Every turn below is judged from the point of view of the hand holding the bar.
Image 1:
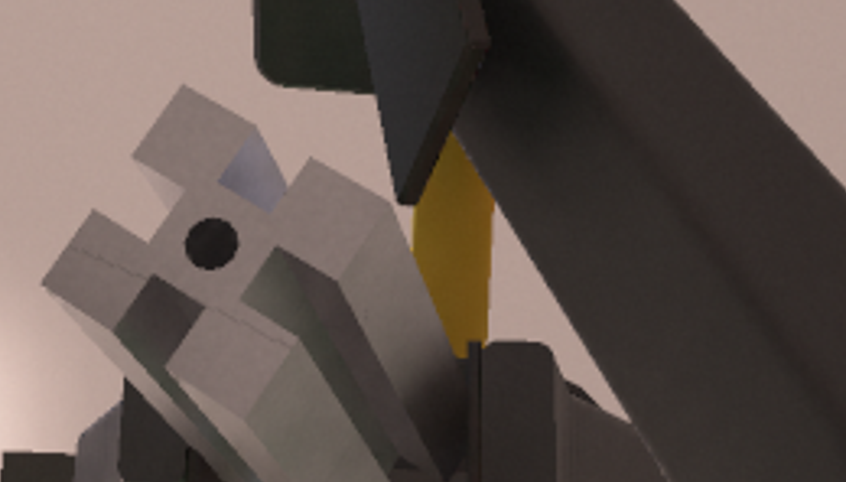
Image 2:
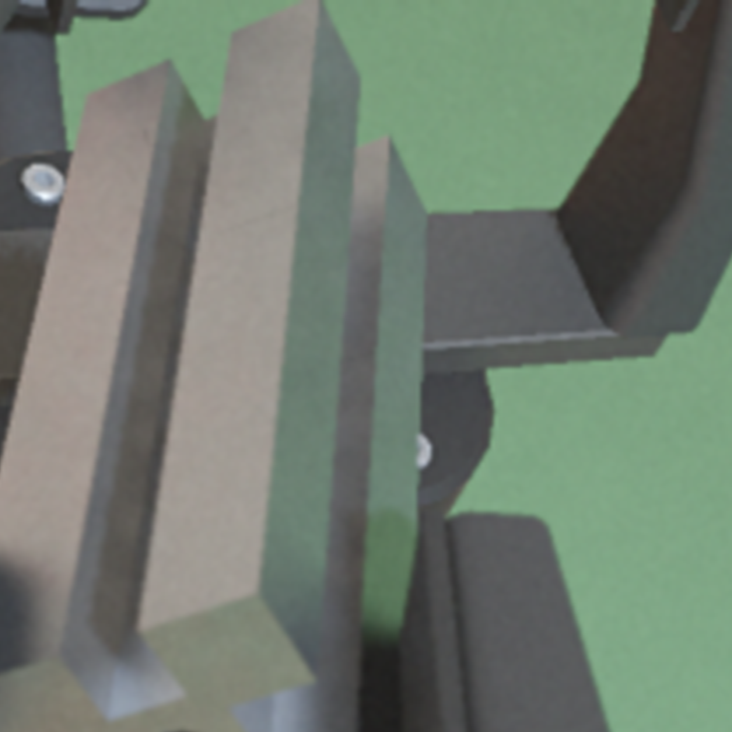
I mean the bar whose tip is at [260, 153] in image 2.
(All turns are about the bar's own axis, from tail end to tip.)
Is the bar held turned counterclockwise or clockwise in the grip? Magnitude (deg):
Counterclockwise, 32 degrees
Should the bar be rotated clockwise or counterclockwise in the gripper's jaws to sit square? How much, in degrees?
Clockwise, 32 degrees
